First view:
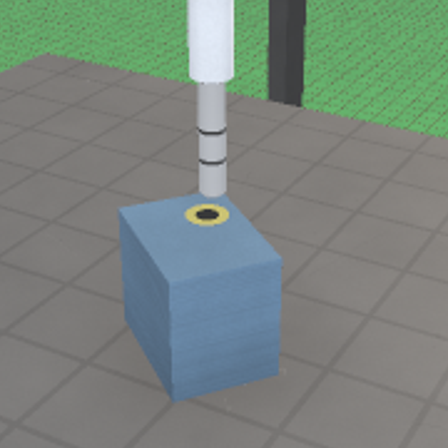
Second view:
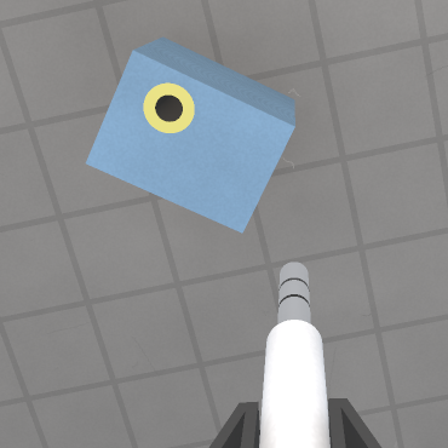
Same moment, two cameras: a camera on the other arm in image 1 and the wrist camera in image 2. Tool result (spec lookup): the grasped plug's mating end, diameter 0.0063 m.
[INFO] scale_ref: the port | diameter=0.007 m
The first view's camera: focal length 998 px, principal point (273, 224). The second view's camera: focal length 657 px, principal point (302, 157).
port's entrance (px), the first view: (207, 214)
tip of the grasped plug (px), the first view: (212, 193)
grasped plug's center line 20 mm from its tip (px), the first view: (212, 116)
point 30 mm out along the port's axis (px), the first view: (206, 119)
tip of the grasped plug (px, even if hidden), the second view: (294, 273)
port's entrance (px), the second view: (169, 108)
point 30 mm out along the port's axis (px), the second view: (143, 135)
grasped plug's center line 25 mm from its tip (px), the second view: (294, 330)
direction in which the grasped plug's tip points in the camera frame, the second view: [-0.02, -0.26, 0.97]
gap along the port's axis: 30 mm
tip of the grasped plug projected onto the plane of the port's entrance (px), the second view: (293, 225)
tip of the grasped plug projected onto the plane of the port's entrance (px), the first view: (213, 298)
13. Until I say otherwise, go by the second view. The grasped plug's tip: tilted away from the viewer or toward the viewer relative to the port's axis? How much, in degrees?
0.0°
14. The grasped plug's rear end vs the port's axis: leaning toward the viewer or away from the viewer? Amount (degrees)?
0.0°
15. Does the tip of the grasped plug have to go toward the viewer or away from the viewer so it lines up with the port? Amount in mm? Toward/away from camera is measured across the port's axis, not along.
toward, 20 mm
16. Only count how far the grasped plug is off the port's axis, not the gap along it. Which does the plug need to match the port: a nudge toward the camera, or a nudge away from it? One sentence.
It needs a nudge toward the camera.
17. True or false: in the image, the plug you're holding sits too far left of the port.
False
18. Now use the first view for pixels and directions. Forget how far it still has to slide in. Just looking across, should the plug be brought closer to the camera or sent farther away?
farther away
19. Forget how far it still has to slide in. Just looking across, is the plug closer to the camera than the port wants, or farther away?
closer
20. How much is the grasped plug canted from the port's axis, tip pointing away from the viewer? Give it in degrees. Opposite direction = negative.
0.0
